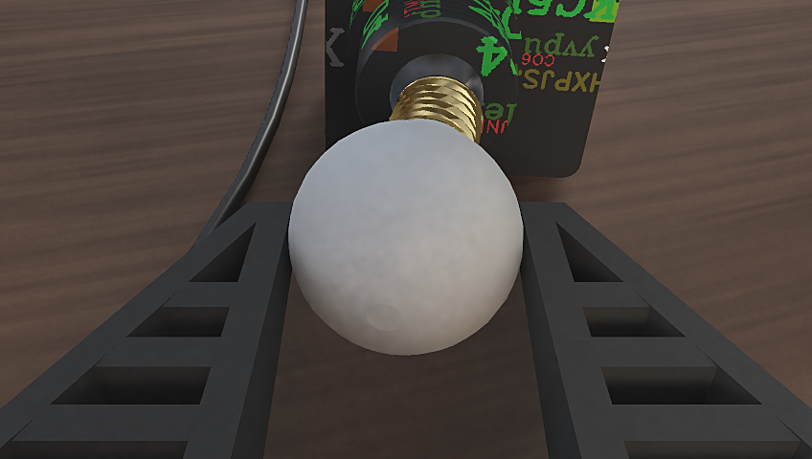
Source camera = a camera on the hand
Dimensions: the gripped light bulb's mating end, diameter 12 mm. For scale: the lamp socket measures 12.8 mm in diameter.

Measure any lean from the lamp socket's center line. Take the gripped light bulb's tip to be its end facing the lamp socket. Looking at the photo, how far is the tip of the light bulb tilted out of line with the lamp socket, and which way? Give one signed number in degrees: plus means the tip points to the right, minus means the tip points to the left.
9°

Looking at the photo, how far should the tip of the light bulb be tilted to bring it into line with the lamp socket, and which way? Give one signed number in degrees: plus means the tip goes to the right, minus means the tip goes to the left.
-9°
